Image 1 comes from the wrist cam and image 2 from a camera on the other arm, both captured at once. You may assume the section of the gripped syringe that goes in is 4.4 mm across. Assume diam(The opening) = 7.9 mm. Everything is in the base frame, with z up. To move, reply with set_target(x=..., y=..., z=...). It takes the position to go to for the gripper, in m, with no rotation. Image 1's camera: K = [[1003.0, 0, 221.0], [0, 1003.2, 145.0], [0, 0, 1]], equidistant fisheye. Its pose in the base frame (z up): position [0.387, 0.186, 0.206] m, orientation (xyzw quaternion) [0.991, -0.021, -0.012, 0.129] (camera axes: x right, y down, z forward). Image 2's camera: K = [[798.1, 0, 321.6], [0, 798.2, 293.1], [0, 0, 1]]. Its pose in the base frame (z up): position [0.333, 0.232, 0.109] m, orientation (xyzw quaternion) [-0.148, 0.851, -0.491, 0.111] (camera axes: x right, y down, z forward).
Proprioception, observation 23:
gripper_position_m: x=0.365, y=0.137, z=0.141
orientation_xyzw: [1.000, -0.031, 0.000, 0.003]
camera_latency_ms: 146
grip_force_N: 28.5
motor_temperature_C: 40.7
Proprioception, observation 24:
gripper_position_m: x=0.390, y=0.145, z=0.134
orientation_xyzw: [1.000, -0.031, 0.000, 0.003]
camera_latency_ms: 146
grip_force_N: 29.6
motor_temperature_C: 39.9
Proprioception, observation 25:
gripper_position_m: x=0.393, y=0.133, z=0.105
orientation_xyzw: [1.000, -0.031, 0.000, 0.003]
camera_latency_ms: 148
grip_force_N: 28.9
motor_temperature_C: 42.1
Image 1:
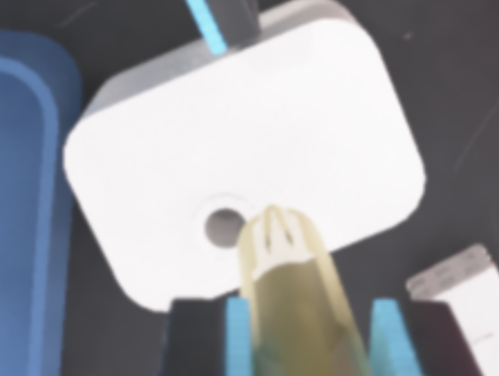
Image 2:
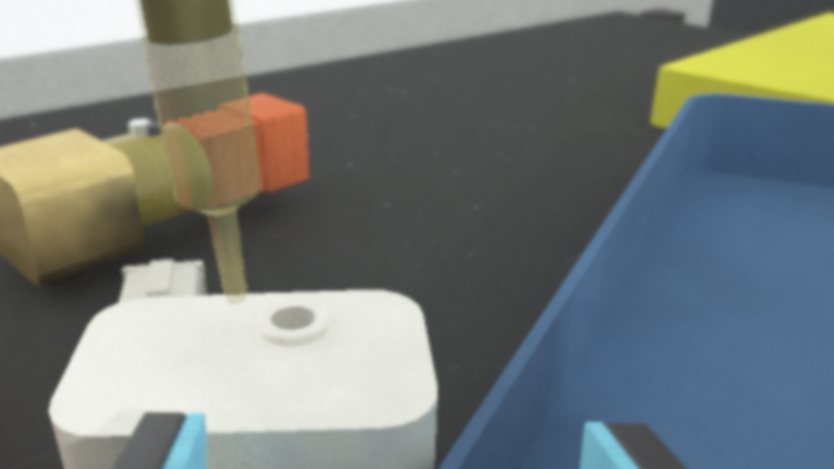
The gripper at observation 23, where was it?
x=0.365, y=0.137, z=0.141

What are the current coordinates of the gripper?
x=0.393, y=0.133, z=0.105

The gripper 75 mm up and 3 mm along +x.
set_target(x=0.396, y=0.133, z=0.180)
